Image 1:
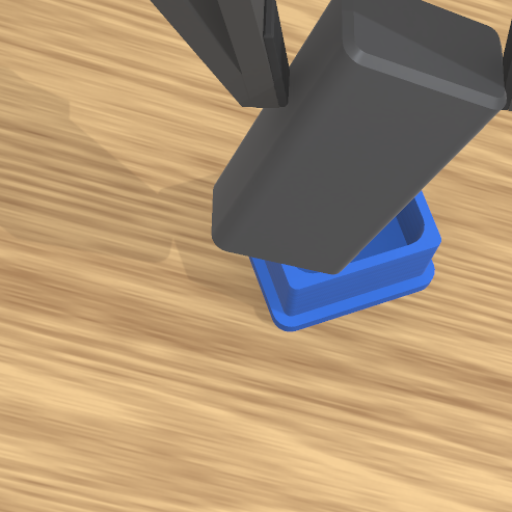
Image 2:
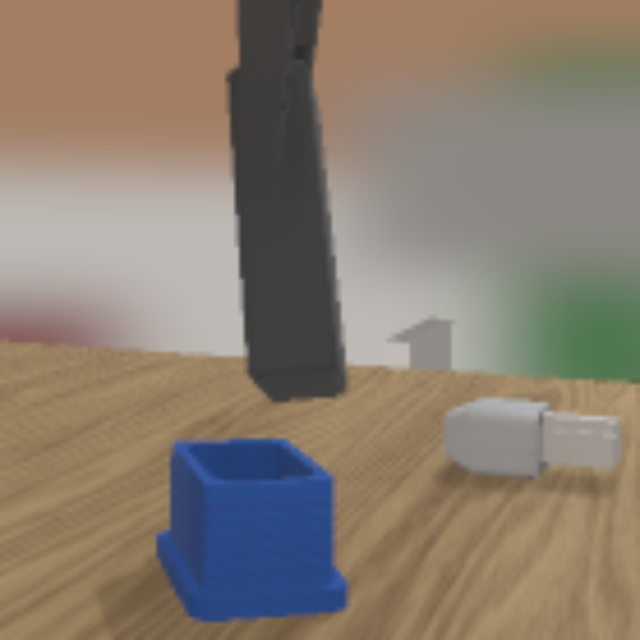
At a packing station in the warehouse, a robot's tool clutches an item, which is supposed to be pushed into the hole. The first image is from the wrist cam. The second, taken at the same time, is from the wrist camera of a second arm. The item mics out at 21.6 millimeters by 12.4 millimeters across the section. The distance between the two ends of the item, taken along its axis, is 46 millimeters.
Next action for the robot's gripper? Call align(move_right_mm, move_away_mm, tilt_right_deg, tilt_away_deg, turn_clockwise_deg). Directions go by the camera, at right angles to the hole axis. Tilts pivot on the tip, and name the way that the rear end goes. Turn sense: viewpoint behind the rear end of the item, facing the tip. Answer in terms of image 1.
align(11.0, 11.2, -17, -11, -22)
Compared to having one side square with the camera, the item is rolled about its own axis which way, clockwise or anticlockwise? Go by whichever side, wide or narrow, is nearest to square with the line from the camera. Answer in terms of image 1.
anticlockwise
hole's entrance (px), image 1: (349, 218)
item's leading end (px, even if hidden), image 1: (277, 230)
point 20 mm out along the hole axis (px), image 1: (366, 164)
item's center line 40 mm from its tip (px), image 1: (403, 72)
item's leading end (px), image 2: (300, 388)
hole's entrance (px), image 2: (248, 459)
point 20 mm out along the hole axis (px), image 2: (250, 326)
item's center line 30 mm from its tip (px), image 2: (283, 187)
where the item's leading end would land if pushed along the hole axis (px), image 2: (299, 483)
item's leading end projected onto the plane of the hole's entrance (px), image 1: (273, 261)
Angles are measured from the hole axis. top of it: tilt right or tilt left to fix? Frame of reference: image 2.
right
